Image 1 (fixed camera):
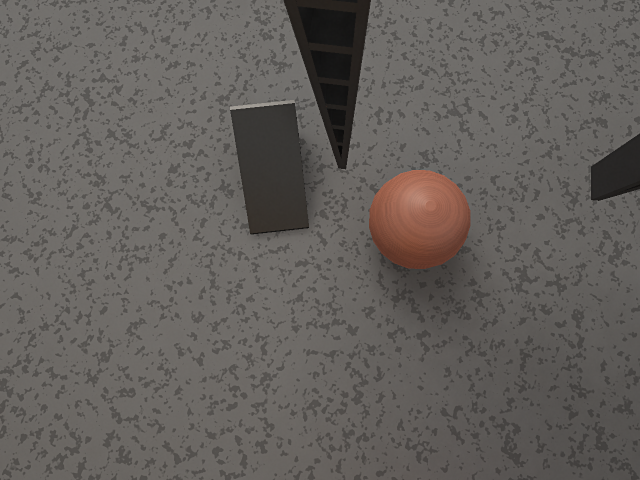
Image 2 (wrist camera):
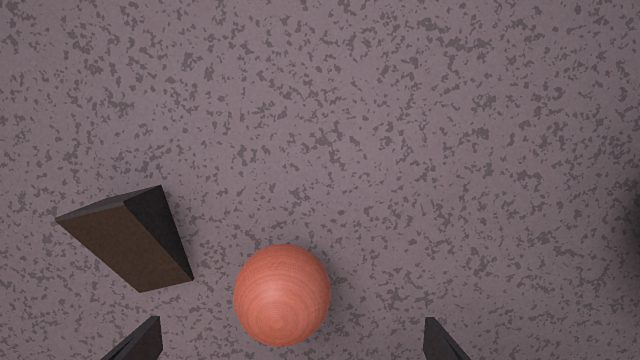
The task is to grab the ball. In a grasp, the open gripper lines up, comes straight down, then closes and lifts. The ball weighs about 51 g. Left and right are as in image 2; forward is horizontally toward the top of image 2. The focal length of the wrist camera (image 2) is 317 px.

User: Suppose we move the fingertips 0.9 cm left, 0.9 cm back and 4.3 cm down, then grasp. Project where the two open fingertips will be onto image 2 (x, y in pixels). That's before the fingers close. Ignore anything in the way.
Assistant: (185, 293) and (381, 294)

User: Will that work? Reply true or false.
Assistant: true
